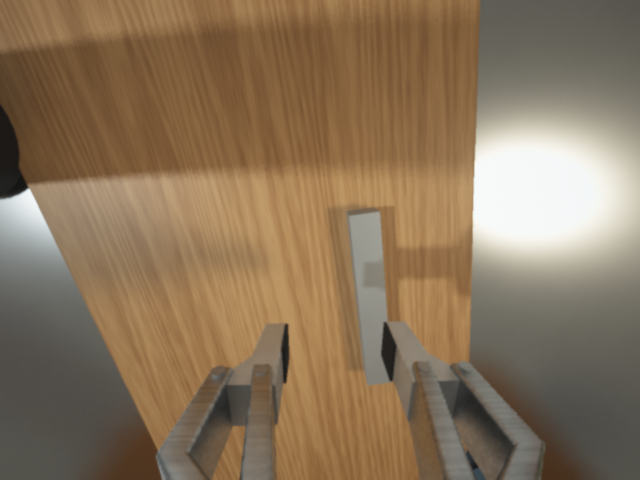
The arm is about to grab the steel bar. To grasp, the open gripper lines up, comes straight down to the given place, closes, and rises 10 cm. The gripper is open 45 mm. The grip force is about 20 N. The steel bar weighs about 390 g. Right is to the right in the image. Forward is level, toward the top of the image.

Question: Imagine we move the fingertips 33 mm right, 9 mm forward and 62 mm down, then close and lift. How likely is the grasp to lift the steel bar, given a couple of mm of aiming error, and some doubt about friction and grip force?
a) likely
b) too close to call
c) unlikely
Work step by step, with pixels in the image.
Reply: Open fingertips: (343, 269) and (407, 268)
Their height above the table: 21 mm
Way in: clear.
Between the pads: nothing. They close 5 mm short of it.
Answer: c

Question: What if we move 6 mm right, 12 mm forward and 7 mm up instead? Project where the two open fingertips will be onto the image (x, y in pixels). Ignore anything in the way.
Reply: (299, 329) and (401, 327)

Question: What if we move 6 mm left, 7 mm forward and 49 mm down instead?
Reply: (285, 280) and (354, 279)

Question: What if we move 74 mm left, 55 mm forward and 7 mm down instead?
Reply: (114, 226) and (218, 225)

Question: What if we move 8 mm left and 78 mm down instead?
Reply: (287, 271) and (346, 271)

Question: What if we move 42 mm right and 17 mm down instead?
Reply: (367, 317) and (448, 316)

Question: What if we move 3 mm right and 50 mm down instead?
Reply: (300, 289) and (368, 288)

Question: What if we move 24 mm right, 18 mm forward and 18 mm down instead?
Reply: (336, 287) and (420, 286)
